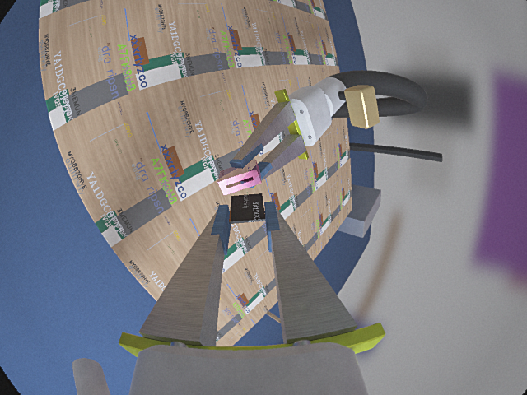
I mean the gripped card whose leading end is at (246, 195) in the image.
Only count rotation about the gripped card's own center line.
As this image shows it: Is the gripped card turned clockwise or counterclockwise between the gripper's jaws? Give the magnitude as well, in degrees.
0 degrees
